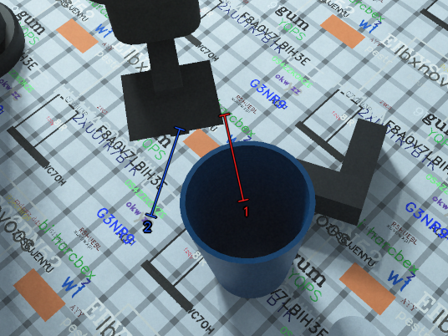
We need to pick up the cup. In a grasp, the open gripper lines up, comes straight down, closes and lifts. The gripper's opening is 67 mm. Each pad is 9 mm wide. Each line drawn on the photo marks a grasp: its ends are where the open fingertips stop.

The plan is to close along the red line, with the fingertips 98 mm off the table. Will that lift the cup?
Yes.
